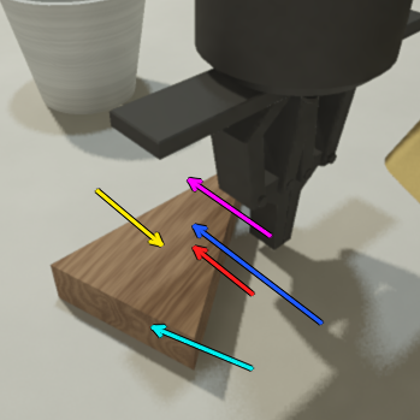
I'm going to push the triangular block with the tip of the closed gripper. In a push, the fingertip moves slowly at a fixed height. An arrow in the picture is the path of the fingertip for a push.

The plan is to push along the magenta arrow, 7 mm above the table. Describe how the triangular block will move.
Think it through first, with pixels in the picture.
The push goes from (269, 235) to (189, 180).
In the picture, it goes mostly left.
The center of mass is at (170, 258).
The push's line passes above the center of mass.
Pushing left, above the center of mass, turns it counterclockwise.
Answer: It slides, and turns counterclockwise by about 30° (seen from above).
